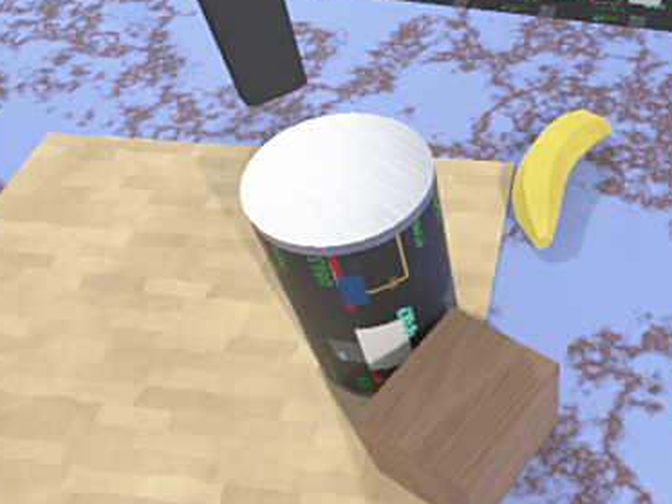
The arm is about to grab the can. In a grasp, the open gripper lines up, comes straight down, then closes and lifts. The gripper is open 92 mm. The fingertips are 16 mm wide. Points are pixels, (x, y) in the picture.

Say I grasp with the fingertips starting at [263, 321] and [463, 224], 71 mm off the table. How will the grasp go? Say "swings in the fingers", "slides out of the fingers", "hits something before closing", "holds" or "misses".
holds
